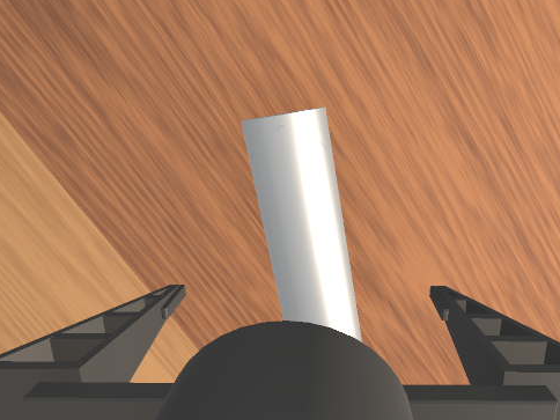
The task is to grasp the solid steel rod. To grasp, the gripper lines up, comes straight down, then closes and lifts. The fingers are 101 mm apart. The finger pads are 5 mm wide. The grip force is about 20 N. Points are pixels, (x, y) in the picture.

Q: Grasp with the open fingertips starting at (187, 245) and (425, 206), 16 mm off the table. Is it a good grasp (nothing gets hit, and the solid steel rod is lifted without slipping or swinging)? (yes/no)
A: yes
